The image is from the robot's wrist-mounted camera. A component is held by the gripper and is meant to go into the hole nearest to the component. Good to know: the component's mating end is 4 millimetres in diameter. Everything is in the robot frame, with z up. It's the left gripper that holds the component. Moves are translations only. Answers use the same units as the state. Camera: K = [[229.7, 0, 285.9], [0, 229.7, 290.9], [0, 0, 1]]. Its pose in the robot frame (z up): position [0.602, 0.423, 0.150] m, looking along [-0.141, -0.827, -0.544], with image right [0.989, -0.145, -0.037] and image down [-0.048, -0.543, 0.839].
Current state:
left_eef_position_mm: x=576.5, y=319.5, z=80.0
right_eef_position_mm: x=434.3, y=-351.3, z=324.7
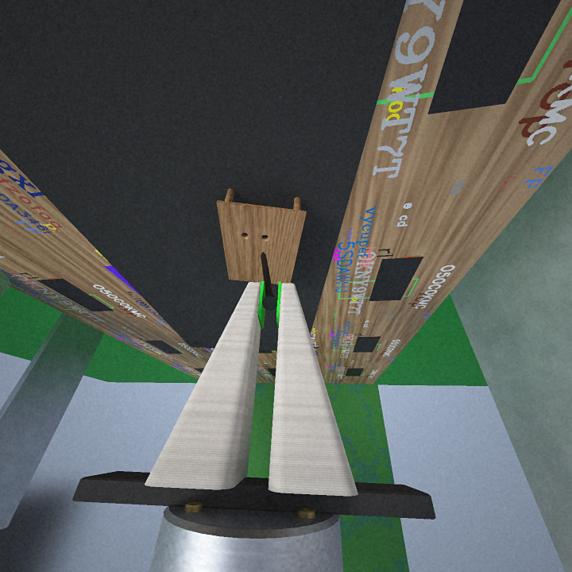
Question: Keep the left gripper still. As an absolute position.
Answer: x=576.5, y=319.5, z=80.0
